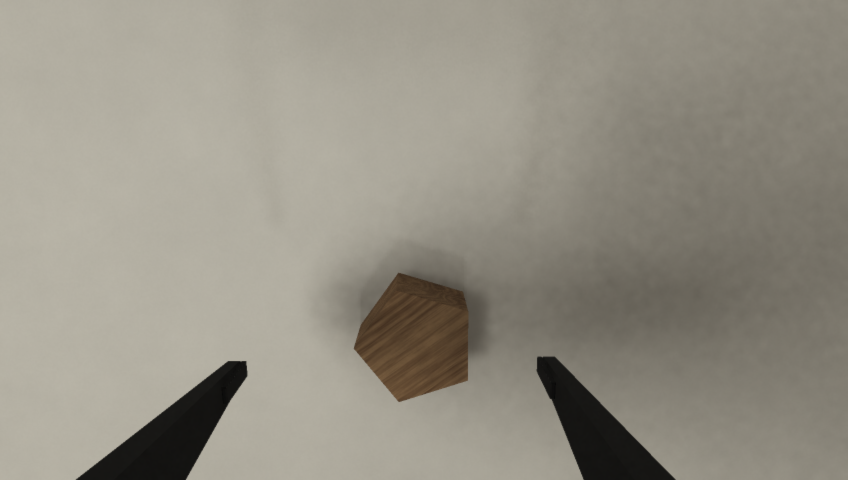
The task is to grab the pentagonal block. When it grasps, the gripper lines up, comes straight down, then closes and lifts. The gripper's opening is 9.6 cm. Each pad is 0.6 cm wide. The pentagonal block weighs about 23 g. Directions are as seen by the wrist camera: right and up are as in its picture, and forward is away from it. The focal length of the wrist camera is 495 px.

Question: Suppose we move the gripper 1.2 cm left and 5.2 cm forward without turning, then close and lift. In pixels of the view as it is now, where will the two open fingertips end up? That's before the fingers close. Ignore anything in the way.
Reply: (261, 336) and (481, 333)

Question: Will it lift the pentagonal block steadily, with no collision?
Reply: Yes
